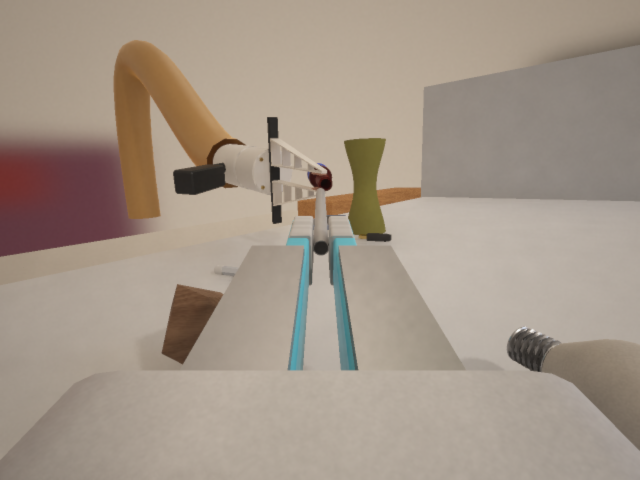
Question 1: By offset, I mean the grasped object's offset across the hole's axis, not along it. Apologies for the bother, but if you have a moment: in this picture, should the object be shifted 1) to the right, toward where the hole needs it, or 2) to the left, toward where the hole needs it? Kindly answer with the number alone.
1

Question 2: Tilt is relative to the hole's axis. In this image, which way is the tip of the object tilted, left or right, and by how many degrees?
Right, 6 degrees

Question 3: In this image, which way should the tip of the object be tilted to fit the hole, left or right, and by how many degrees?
Left, 6 degrees

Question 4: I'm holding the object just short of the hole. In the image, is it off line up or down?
down

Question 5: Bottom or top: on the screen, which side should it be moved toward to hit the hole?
top

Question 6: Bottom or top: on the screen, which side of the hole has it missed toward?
bottom
